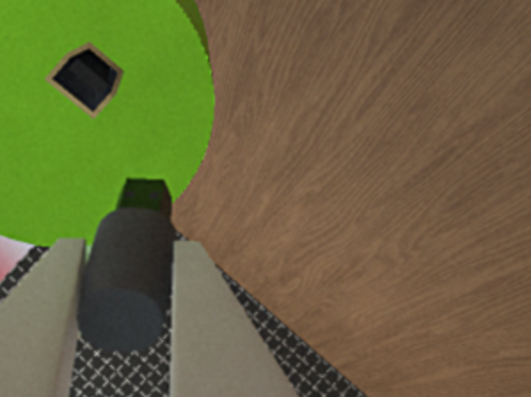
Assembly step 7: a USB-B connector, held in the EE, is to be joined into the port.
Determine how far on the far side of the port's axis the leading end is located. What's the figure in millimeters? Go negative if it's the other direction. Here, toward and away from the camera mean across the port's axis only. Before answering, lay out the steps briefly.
Leading end at [145, 199], port at [88, 78]
Gap along the axis ≈ 19.2 mm
Pushed straight in, it lands at [146, 148]
Its miss has a component of 64.2 px away from the camera
Scale that way ≈ 5.82 px/mm
Offset = 64.2 / 5.82 = 11.0 mm
=> 11.0
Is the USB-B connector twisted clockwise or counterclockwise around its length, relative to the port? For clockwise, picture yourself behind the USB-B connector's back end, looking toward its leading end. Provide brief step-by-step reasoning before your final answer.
Across its leading end, its midline runs from [119, 198] to [172, 201]
Matched to the port, that would run from [125, 183] to [165, 216]
So it's rolled about 41° counterclockwise
=> Counterclockwise
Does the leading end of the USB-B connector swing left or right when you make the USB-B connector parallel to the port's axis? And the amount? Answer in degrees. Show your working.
Leading end at [145, 199]
30 mm back along its center line: [122, 306]
If it were straight, that would be at [142, 306]
The difference has a component of 20.1 px left
At about 8.0 px/mm, that's 20.1 / 8.0 = 2.5 mm
Its back end leans asin(2.5 / 30) = 5° that way, so its leading end points right
=> 5° left
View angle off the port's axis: 20°
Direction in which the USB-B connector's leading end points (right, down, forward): [0.08, -0.54, 0.84]
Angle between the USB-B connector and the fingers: 4°
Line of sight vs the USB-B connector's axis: 27°
